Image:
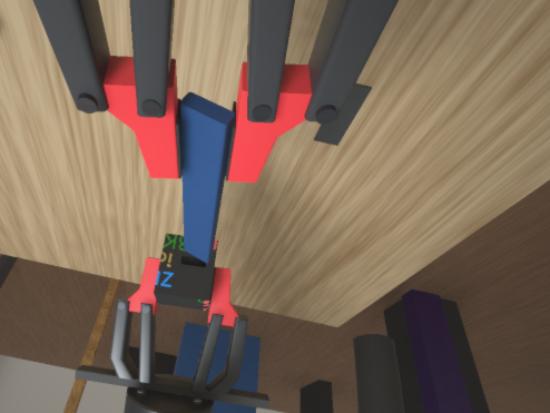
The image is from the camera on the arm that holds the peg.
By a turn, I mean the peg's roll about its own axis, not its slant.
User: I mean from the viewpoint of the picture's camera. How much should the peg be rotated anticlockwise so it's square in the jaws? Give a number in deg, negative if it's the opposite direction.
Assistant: +30
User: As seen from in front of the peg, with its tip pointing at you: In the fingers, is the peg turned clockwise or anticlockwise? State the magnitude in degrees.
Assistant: Anticlockwise, 30 degrees
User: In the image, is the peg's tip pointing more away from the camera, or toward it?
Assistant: Away
